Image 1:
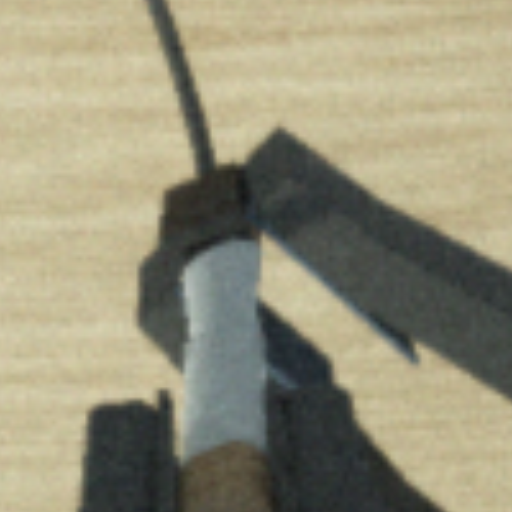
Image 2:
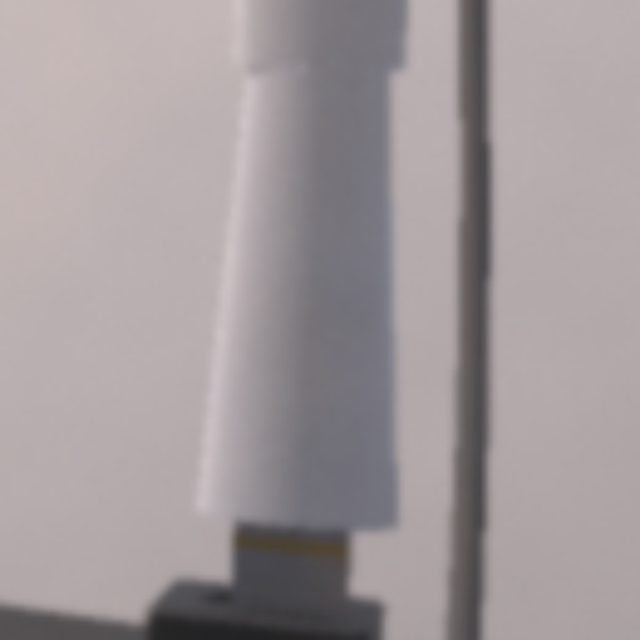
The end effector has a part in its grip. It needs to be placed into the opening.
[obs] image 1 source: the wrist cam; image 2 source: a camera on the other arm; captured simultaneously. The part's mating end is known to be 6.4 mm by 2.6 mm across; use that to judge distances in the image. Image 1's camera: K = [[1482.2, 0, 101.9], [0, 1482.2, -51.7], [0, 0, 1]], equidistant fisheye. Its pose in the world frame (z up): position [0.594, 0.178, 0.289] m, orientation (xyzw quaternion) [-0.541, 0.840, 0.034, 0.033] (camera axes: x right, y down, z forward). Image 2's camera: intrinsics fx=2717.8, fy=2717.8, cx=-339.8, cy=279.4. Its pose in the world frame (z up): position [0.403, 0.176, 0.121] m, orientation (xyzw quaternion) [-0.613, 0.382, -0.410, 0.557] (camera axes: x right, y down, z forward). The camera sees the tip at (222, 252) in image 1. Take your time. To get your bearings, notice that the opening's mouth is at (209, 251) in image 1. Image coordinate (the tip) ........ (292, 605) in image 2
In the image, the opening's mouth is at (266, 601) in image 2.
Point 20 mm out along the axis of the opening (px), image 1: (208, 305)
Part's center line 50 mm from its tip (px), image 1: (224, 413)
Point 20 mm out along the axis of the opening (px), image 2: (284, 242)
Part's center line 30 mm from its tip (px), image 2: (319, 58)
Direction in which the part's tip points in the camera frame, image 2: [-0.02, 0.99, 0.12]
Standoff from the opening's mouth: 0.1 mm
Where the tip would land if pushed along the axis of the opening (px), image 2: (292, 607)
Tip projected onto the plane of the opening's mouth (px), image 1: (222, 252)
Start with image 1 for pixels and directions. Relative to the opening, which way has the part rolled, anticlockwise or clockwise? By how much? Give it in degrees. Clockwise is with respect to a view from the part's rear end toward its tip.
0 degrees
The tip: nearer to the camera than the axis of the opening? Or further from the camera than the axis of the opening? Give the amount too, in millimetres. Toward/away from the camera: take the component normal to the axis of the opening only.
Further, 0.1 mm
